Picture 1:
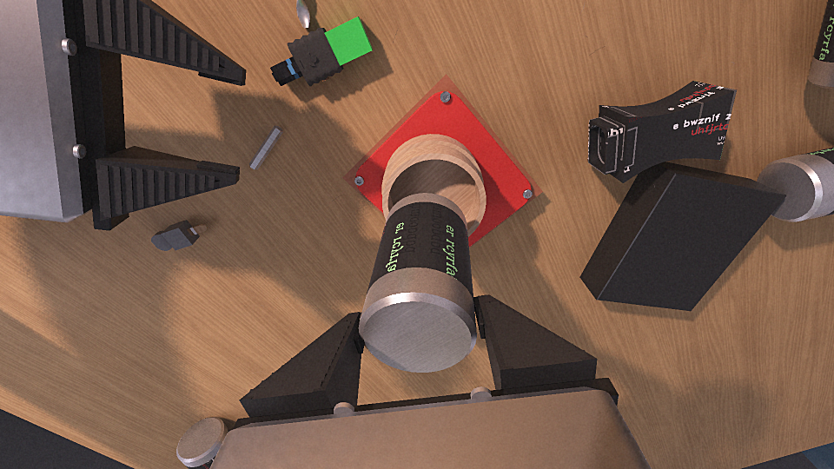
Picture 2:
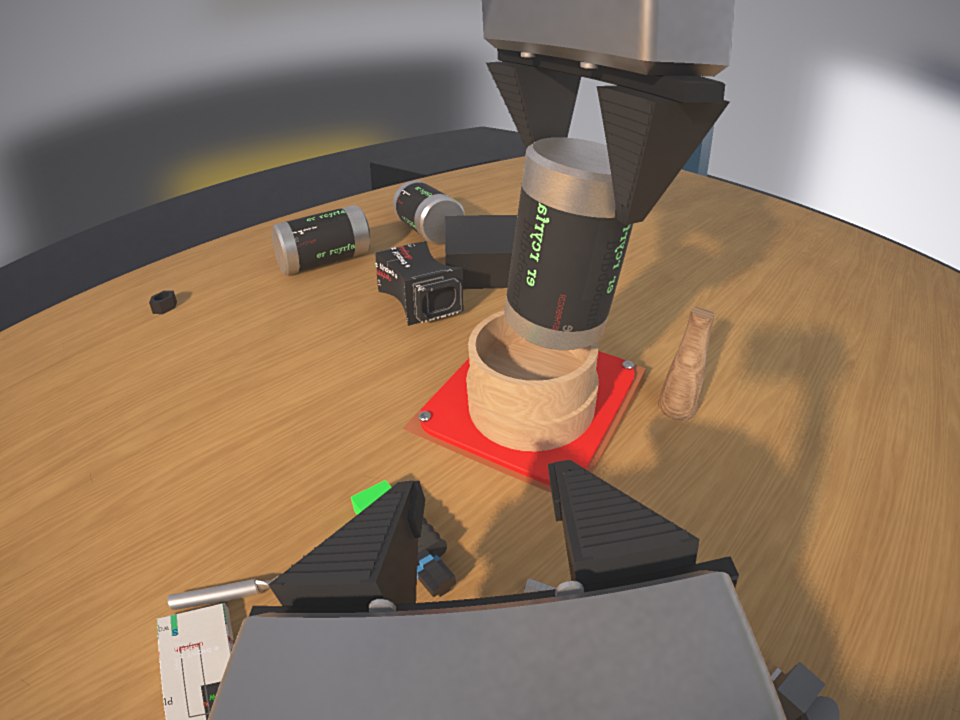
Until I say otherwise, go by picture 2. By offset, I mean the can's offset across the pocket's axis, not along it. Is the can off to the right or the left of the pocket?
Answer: It's off to the right.

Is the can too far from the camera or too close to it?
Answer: Too close to the camera, by 1.3 mm.

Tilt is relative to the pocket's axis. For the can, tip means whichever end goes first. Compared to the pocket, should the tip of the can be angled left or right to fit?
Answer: Right.

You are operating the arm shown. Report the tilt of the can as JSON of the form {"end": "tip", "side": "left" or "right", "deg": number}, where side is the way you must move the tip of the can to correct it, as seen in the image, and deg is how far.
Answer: {"end": "tip", "side": "right", "deg": 8}

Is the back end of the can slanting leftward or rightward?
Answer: It slants rightward.
